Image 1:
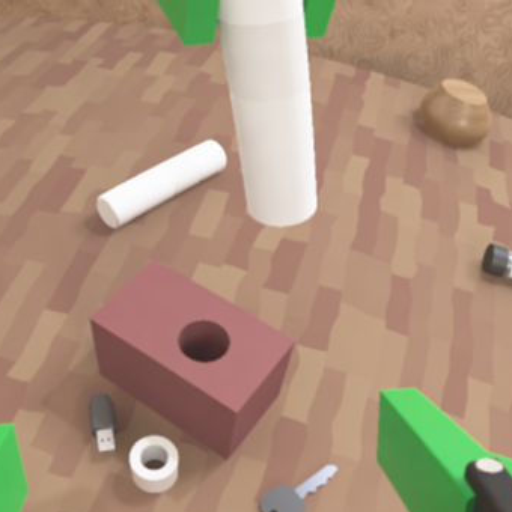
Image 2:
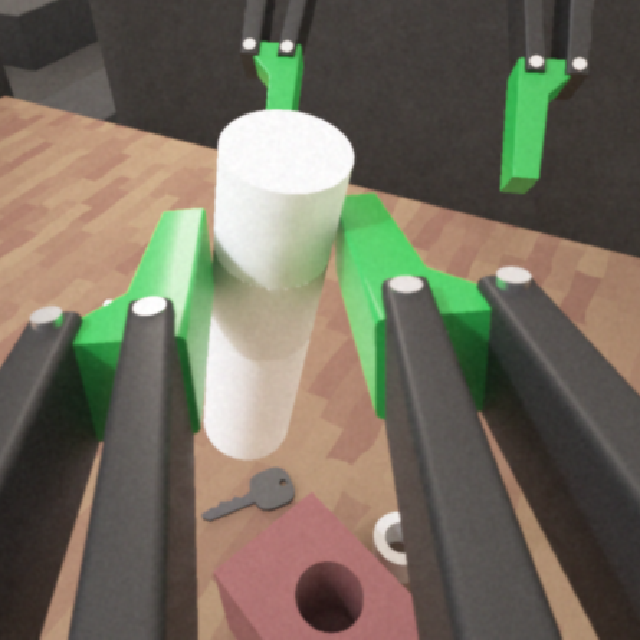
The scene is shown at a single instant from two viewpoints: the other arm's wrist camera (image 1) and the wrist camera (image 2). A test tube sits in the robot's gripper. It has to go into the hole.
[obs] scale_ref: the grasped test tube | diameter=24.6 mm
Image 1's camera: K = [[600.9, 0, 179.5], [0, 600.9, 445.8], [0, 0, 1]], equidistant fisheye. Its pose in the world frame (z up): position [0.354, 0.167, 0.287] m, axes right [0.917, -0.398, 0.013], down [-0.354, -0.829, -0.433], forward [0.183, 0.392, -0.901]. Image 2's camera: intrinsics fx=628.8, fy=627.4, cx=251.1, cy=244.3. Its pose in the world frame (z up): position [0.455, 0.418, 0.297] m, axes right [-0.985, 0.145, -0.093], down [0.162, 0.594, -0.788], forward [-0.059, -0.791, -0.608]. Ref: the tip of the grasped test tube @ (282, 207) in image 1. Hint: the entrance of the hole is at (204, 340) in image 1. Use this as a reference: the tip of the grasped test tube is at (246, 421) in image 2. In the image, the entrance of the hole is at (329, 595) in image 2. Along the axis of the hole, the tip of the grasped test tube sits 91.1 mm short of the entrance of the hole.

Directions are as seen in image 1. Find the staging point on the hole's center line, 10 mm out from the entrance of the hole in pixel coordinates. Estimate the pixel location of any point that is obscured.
(205, 328)
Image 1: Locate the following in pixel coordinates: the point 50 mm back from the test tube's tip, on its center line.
(268, 83)
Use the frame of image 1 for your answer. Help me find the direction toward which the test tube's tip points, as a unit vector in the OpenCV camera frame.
[0.19, 0.50, 0.84]
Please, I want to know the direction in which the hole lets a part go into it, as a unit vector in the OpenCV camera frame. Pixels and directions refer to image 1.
[-0.01, 0.43, 0.90]
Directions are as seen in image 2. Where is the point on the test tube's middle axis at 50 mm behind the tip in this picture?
(261, 317)
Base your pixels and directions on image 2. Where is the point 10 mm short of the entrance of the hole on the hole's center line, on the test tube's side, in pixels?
(328, 583)
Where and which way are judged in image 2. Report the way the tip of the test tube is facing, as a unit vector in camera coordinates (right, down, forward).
[-0.08, 0.70, 0.71]
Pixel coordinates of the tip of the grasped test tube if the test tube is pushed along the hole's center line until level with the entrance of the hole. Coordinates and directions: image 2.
(269, 568)
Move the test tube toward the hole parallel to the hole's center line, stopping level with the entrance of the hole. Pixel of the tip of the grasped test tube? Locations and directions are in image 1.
(253, 350)
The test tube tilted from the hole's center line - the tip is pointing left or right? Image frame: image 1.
Right
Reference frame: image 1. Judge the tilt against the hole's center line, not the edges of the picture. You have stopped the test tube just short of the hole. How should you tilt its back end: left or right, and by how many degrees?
Right, 12°
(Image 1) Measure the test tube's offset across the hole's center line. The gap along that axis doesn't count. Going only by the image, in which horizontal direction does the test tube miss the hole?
Rightward
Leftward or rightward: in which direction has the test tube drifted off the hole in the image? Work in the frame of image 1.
Rightward
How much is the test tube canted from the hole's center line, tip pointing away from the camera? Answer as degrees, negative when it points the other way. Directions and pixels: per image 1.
-3
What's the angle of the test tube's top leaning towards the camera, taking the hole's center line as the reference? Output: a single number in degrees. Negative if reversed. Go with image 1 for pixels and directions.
-3
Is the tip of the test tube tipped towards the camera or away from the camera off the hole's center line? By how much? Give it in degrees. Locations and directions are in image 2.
Away, 8 degrees
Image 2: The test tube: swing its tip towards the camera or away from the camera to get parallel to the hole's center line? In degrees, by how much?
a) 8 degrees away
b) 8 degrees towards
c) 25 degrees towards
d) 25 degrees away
b
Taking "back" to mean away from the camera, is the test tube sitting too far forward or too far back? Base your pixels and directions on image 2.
too far back
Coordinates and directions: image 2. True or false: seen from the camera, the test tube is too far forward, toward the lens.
False
